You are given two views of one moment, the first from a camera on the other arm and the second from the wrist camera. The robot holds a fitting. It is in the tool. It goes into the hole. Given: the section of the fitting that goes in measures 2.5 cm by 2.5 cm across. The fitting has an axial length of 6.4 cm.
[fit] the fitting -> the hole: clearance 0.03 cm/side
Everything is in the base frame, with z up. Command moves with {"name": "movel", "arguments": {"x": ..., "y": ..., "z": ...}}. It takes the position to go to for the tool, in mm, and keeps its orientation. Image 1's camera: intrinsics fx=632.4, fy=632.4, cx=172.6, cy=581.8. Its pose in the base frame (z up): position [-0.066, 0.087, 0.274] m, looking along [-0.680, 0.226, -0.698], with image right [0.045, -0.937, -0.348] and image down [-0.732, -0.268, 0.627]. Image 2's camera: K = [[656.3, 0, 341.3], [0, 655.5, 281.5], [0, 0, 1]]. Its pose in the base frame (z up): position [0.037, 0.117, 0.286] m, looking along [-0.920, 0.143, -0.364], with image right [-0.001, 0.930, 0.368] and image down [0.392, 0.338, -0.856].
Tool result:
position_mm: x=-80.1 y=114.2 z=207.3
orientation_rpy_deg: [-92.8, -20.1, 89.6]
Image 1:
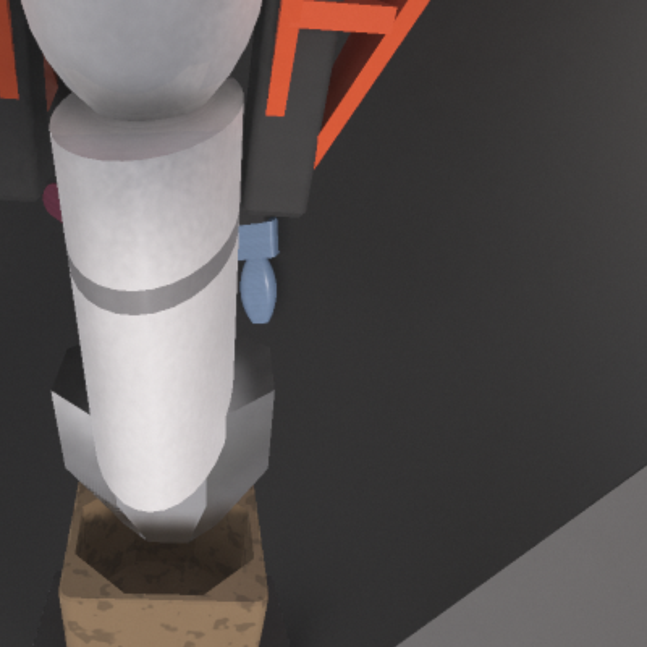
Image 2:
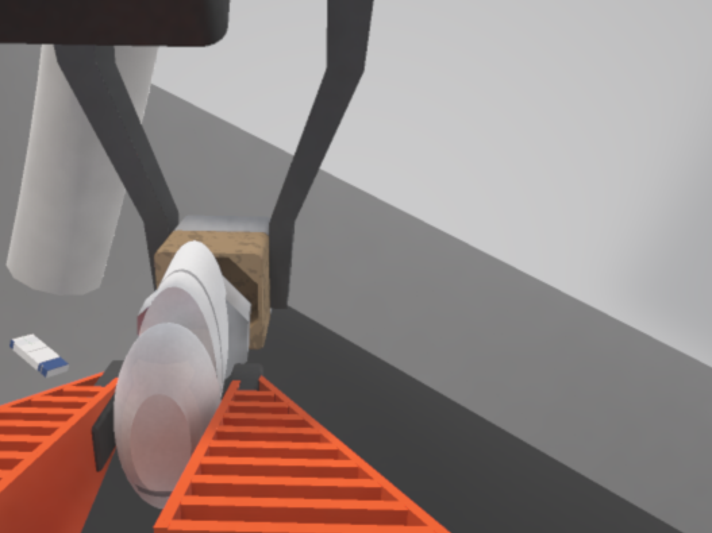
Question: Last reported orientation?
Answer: [-92.8, -20.1, 89.6]
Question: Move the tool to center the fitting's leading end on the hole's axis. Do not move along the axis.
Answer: {"name": "movel", "arguments": {"x": -80.0, "y": 115.5, "z": 206.1}}
